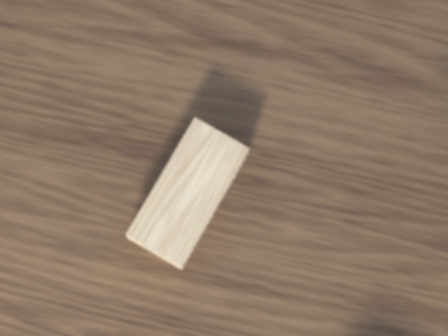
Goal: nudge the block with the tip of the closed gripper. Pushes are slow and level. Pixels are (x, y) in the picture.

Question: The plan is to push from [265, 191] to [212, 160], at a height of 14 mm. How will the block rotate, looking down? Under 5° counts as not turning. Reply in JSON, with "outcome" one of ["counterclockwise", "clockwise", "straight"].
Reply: {"outcome": "counterclockwise"}
